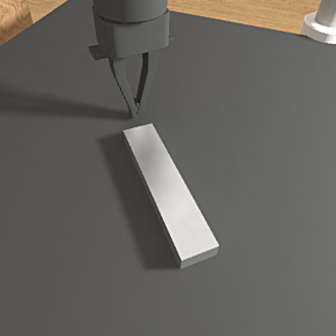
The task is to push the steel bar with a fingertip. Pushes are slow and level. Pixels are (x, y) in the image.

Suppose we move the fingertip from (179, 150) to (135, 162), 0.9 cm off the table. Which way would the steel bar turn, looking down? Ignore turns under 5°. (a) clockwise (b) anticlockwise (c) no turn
b
